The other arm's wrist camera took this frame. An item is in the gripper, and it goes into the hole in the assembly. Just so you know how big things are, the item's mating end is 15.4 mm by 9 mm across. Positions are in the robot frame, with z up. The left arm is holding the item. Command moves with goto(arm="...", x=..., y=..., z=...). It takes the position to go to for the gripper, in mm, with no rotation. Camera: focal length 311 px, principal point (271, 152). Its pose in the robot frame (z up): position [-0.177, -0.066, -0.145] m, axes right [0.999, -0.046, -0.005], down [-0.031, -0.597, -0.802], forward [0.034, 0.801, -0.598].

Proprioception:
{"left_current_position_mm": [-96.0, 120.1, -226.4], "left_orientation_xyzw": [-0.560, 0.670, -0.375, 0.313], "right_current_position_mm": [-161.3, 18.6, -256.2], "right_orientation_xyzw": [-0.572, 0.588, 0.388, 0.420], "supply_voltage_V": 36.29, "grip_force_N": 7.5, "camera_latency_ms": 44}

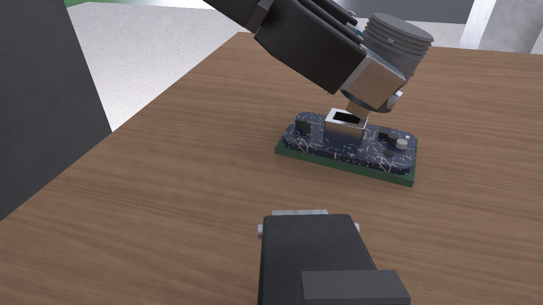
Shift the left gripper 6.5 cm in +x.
goto(arm="left", x=-31.0, y=120.1, z=-226.4)
